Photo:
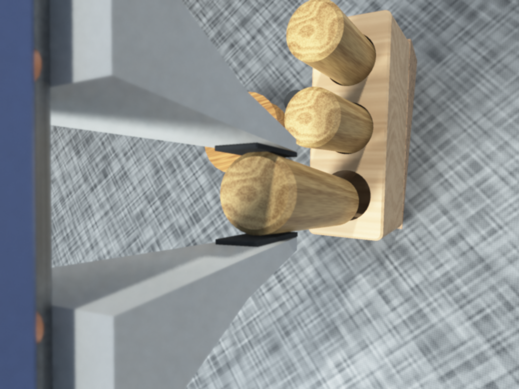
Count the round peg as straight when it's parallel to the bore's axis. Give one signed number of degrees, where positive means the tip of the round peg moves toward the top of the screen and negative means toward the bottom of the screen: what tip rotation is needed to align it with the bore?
4
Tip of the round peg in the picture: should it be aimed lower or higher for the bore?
higher
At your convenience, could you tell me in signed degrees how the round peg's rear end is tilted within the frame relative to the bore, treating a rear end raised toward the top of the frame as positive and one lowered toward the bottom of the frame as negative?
+4°
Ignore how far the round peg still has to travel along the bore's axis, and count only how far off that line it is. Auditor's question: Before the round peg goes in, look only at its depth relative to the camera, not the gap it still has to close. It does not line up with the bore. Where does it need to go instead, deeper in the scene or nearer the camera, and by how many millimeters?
Nearer the camera, 4.2 mm
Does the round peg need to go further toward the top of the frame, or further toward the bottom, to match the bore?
Further toward the top
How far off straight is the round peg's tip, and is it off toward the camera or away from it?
6°, away from the camera
